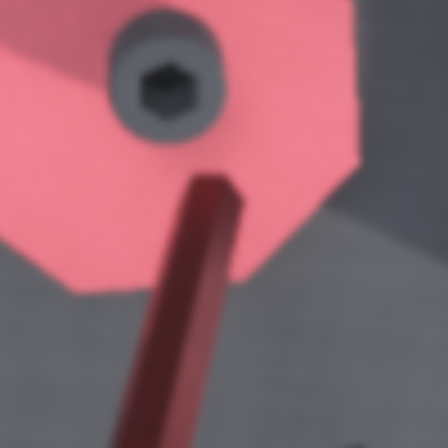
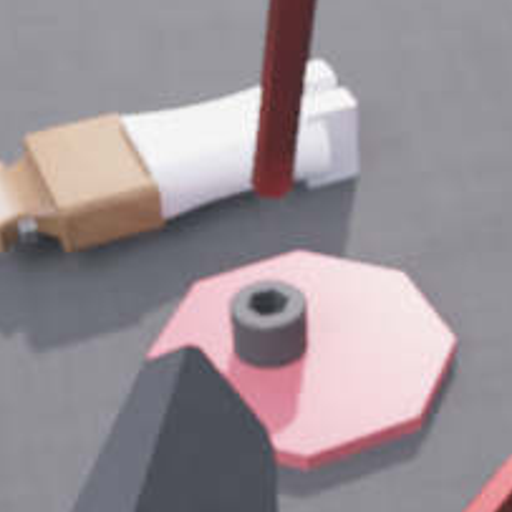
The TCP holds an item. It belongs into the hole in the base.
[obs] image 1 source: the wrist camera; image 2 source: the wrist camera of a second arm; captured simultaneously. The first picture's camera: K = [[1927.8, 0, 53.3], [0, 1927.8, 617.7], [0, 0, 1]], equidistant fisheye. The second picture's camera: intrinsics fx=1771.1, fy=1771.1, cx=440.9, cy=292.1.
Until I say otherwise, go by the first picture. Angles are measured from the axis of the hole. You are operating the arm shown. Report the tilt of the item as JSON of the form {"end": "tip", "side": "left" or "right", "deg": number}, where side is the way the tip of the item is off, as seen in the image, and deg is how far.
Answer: {"end": "tip", "side": "right", "deg": 10}
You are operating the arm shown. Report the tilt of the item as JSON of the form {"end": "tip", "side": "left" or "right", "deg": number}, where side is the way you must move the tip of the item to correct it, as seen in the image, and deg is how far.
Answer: {"end": "tip", "side": "left", "deg": 10}
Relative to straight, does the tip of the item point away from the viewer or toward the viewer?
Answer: toward
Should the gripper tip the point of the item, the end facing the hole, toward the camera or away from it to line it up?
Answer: Away from it
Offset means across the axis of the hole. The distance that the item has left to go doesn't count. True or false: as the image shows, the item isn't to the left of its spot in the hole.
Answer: True
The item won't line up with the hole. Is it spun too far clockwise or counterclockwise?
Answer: It's spun 22° too far clockwise.
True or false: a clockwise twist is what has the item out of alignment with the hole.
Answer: True
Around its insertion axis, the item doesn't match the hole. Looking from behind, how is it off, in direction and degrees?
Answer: Clockwise by 22°
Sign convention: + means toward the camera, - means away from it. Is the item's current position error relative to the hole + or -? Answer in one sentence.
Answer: The error is -.
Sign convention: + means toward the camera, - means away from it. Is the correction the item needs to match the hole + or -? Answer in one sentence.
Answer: The correction is +.
